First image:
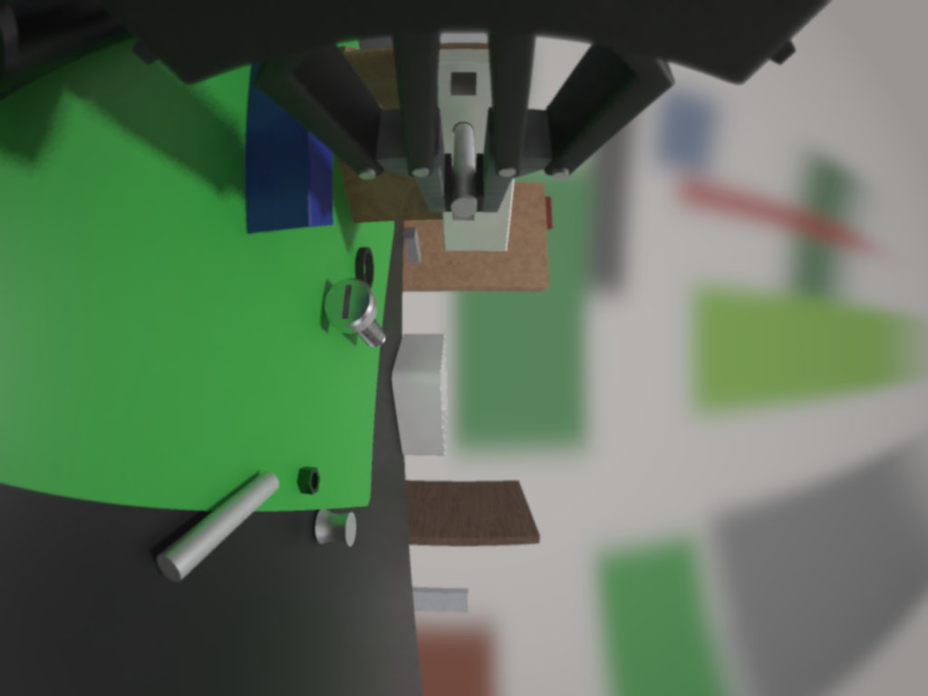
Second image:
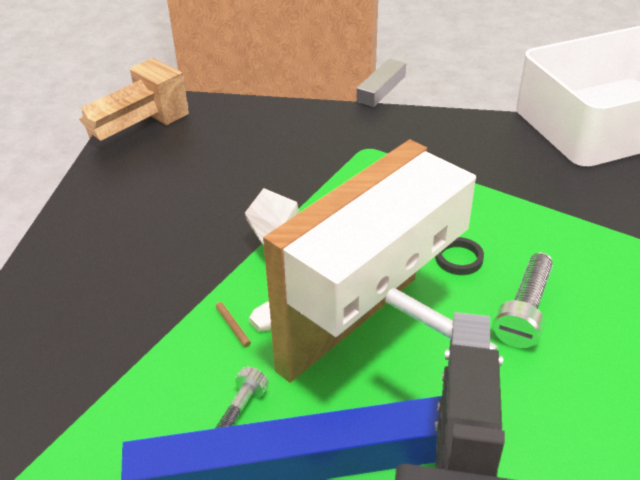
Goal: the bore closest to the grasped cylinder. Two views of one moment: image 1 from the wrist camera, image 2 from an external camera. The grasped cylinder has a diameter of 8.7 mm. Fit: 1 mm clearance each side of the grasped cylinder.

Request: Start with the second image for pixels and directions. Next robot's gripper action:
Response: Swing the grasped cylinder's back end 2.0 degrees down in the image, pivoting on its tip. Move the grasped cylinder 2.6 mm up in the image and 2.4 mm farther from the camera. Then guide it straight in.

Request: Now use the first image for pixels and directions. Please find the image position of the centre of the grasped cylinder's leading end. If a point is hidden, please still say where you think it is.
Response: (463, 131)

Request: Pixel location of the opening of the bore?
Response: (463, 131)

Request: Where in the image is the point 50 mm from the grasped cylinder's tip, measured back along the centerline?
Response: (464, 187)

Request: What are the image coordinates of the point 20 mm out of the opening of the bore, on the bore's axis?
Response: (463, 147)

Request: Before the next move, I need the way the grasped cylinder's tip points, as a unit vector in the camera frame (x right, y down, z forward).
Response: [0.00, -0.86, 0.52]

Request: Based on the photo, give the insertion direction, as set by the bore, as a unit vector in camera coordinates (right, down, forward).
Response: [0.00, -0.83, 0.55]

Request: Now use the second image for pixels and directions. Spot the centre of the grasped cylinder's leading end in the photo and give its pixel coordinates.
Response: (390, 295)

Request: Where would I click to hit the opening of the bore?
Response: (382, 284)

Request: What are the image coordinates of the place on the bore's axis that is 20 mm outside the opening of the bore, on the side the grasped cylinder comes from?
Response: (412, 302)

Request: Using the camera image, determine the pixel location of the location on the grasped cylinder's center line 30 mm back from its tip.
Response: (437, 322)

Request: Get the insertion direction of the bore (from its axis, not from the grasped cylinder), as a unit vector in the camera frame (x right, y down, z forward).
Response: [-0.73, -0.44, 0.53]

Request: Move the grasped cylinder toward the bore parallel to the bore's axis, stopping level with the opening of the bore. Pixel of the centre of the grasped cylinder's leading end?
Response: (378, 287)

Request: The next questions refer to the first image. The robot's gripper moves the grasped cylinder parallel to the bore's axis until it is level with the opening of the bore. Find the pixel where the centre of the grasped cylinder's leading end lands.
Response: (463, 125)
